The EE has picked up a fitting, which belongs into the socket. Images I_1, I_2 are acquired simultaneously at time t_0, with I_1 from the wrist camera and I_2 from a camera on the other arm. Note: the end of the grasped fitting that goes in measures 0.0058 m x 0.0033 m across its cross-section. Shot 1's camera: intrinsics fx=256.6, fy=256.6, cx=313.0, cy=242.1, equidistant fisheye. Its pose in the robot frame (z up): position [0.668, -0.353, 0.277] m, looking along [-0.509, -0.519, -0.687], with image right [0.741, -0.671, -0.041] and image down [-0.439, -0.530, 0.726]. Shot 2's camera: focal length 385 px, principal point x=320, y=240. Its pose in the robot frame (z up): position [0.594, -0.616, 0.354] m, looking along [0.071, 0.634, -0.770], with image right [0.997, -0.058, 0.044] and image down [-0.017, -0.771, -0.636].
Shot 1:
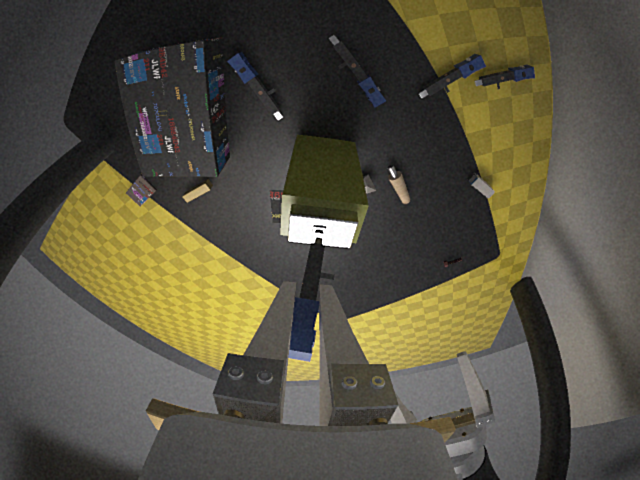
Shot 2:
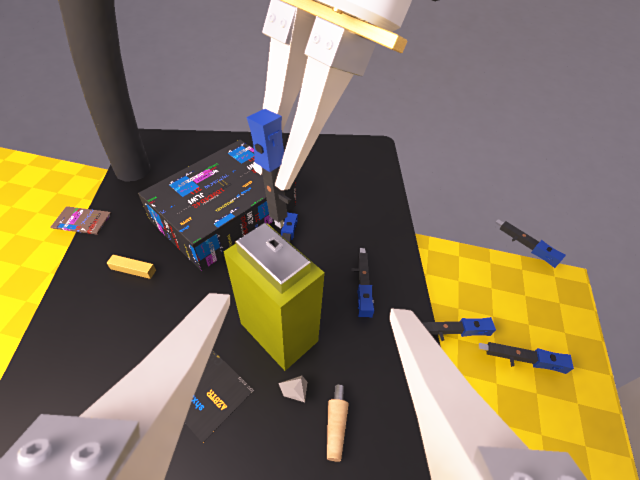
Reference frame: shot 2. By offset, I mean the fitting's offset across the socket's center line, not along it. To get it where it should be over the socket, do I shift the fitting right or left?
left

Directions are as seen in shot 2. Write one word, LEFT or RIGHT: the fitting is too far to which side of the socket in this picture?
RIGHT

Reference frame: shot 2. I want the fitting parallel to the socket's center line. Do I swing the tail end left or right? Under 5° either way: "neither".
neither

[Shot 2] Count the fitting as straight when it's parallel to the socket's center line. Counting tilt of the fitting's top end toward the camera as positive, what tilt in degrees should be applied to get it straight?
5°

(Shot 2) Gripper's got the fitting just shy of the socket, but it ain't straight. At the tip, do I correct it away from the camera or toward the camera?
Away

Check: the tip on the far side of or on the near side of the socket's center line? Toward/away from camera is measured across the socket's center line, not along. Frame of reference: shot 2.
far side

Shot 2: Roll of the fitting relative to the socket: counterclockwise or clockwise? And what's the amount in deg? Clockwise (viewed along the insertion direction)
Can't tell exactly from this view: somewhere between 11° clockwise and 22° counterclockwise. I'd look again from closer, or from another side.

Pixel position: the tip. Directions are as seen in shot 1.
x=319, y=238

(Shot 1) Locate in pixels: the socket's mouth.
x=319, y=231

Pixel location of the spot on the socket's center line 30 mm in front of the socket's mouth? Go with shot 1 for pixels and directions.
x=318, y=264

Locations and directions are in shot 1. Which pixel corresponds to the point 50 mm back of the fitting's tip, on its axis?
x=307, y=304

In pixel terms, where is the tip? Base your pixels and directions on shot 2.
x=279, y=225

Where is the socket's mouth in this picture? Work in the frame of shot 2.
x=274, y=243

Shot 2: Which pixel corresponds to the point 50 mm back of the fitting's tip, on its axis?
x=270, y=163

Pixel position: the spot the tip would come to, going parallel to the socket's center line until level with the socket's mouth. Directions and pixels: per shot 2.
x=280, y=238

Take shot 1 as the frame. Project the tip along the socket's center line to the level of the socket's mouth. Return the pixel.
x=319, y=225
